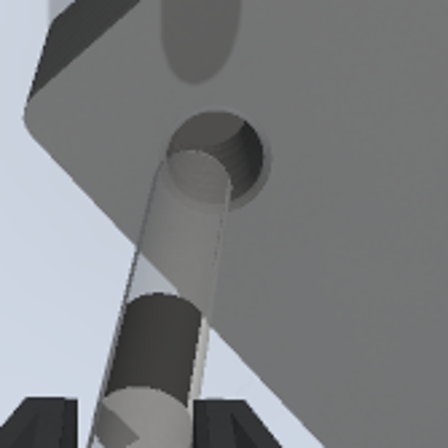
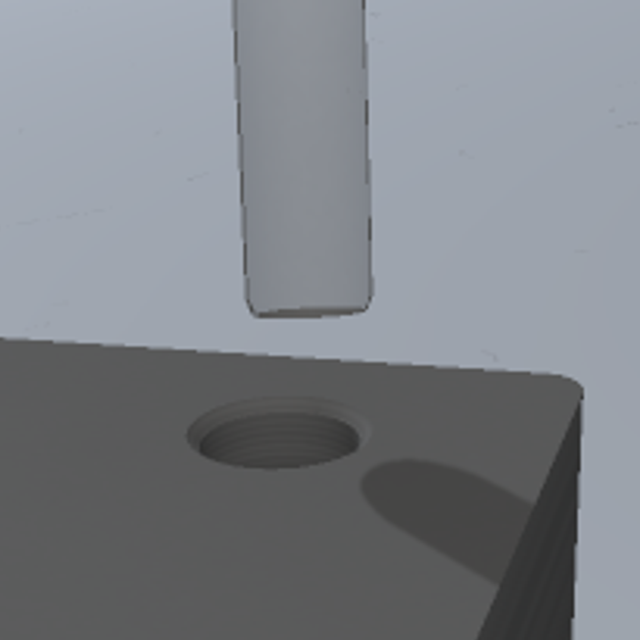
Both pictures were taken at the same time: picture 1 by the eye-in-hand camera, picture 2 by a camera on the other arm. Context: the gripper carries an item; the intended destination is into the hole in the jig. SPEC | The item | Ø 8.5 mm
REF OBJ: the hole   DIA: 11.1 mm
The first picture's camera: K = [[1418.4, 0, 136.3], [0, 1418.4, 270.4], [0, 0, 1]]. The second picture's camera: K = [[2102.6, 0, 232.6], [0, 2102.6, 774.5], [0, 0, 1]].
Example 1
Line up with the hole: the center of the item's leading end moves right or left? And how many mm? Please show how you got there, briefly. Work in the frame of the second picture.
Tip at [309, 312], hole at [279, 431]
Gap along the axis ≈ 7.7 mm
Pushed straight in, it lands at [312, 421]
Its miss has a component of 33.8 px right
Scale that way ≈ 14.56 px/mm
Offset = 33.8 / 14.56 = 2.3 mm
So: left, 2.3 mm
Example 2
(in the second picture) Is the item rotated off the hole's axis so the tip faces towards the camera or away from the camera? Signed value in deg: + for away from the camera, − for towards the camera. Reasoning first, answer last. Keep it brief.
If it were straight, the item would be seen about 70° from end-on
It's seen about 85° from end-on
Its tail end leans 85 - 70 = 15° away from the camera, so its tip points towards the camera
So: -15
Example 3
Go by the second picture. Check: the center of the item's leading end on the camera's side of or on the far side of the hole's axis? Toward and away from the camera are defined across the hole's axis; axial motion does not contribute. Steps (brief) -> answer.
The second picture: tip at [309, 312], hole at [279, 431]
The first picture: tip at [192, 181], hole at [215, 160]
Let g be the gap along the axis, d the offset away from the second picture's camera, and s the offset to the right in the second picture
s ≈ 2.3 mm
In the second picture it looks 7.7 mm out along the axis: 0.92 g + 0.39 d = 7.7
In the first picture it looks -2.8 mm across the axis (right is positive): -0.67 d - 0.74 s = -2.8
Solving: g = 7.7 mm, d = 1.6 mm
So: far side
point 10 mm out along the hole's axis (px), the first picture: [219, 187]
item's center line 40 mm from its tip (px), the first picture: [145, 417]
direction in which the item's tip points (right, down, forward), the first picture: [0.13, -0.55, 0.82]
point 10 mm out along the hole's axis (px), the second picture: [273, 289]
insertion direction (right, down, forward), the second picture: [0.05, 0.85, 0.53]
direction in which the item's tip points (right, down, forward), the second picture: [0.05, 0.95, 0.30]
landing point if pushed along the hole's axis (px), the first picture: [190, 160]
